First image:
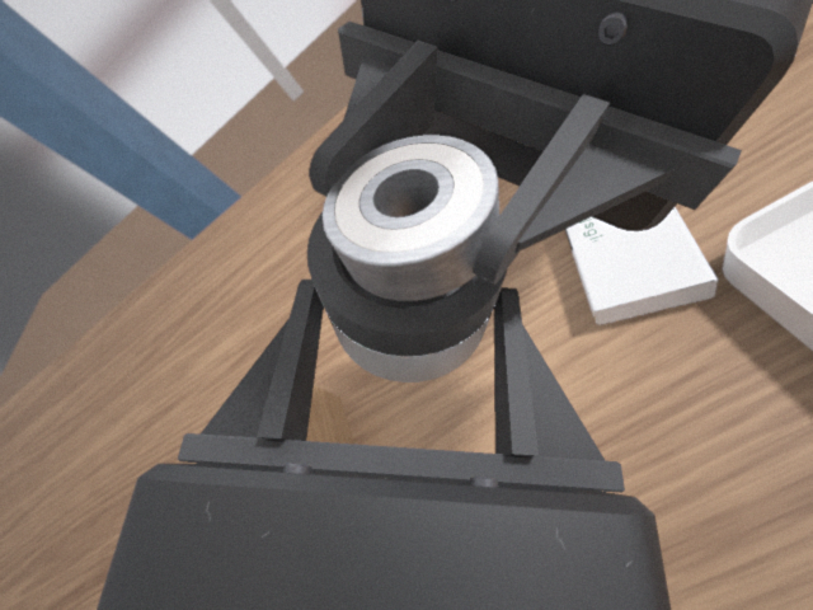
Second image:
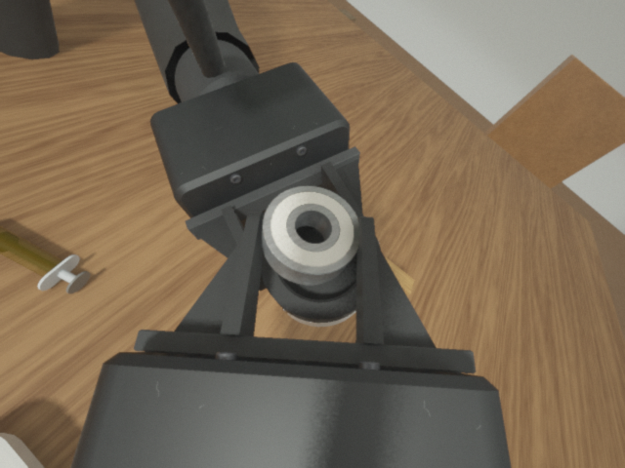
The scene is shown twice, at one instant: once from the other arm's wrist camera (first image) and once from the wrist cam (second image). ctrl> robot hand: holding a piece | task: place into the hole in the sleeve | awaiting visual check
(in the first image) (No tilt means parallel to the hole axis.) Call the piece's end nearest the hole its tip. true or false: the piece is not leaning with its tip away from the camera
true
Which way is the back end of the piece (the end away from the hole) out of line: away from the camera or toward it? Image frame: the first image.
Away from the camera
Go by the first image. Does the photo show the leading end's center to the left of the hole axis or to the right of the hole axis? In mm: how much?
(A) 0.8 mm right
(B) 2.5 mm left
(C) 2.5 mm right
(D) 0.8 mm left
C
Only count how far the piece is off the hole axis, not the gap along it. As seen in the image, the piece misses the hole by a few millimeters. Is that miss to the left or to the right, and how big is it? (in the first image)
To the right, 2.5 mm
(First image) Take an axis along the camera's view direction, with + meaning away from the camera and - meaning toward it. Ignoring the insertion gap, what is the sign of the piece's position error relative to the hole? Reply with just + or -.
-
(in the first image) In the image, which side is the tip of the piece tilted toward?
Right
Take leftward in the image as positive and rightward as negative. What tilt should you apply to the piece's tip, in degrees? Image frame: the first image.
12.5°
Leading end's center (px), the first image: (418, 233)
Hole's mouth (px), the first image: (407, 242)
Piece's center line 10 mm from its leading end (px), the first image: (407, 199)
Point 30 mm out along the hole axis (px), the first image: (404, 133)
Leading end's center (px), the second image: (307, 241)
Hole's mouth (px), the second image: (320, 256)
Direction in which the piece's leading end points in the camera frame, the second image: [-0.19, 0.44, 0.88]
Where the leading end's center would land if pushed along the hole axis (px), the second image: (308, 249)
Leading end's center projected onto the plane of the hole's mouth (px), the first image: (418, 259)
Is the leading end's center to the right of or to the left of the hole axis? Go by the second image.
Left
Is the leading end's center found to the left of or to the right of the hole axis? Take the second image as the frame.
Left
